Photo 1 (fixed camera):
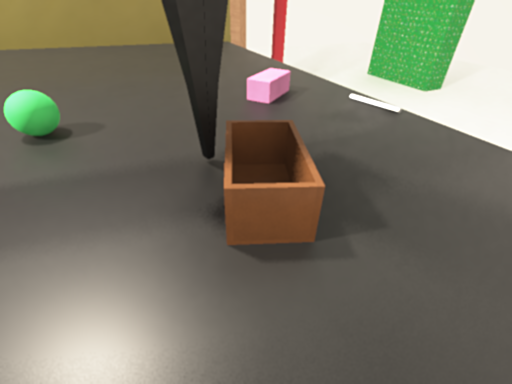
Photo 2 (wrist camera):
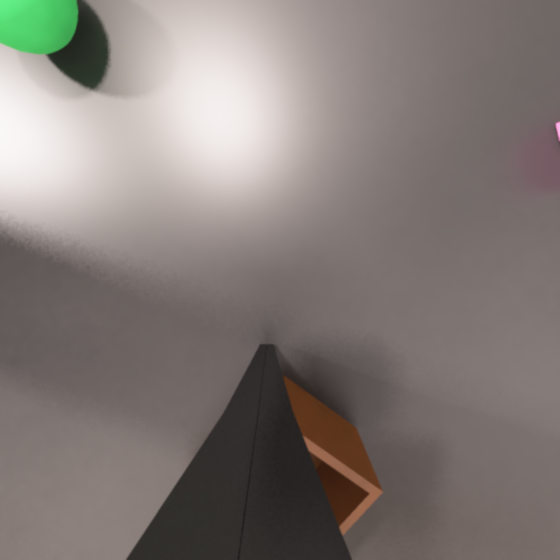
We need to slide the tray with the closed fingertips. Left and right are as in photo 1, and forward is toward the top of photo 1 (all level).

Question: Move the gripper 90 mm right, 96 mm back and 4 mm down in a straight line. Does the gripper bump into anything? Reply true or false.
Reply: true
